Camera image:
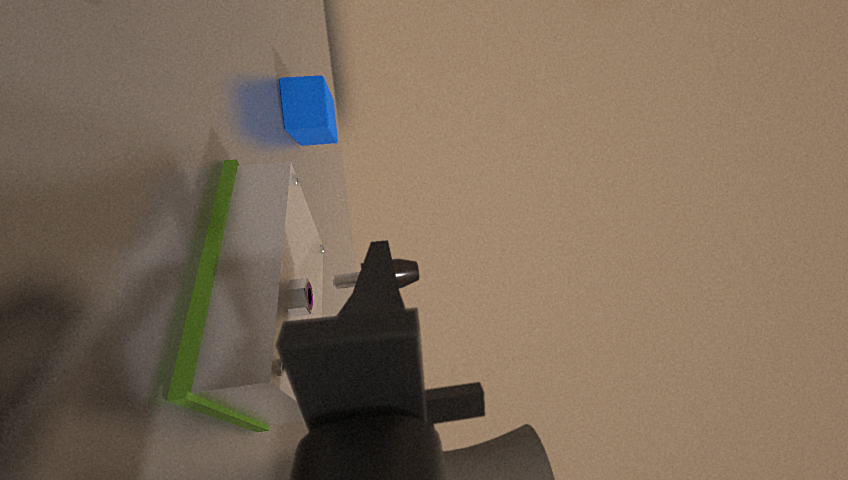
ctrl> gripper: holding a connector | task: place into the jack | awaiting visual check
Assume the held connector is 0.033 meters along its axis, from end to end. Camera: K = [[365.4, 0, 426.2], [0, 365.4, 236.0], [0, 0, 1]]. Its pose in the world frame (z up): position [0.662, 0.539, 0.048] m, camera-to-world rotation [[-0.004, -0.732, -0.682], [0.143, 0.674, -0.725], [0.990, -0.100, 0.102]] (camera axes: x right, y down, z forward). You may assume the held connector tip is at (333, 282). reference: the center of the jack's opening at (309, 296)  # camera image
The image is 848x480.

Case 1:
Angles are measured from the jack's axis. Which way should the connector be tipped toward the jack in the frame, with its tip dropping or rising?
rising
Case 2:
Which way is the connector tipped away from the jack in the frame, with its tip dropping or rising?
dropping
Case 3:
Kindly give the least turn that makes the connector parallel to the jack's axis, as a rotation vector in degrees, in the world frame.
[-5, 3, 0]
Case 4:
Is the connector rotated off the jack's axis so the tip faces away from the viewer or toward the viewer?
toward
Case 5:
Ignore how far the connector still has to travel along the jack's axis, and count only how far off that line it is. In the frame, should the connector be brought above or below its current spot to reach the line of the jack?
Below
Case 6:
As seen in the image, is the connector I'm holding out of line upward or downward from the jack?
upward
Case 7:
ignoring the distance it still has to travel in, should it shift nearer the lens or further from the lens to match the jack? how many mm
nearer the lens, 6.0 mm
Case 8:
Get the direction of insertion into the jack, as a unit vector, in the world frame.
[0.00, 0.00, -1.00]
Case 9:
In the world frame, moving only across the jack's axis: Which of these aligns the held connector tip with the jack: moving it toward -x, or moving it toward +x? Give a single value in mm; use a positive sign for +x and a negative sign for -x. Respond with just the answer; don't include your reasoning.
+2.0
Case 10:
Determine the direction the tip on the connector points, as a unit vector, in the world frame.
[0.06, 0.09, -0.99]
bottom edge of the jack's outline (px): (310, 304)
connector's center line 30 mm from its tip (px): (410, 271)
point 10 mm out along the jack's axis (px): (337, 292)
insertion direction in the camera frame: [-0.99, 0.10, -0.10]
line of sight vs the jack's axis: 77.4 deg
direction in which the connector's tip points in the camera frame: [-0.97, 0.12, -0.21]
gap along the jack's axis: 7.7 mm
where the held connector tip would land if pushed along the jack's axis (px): (312, 284)
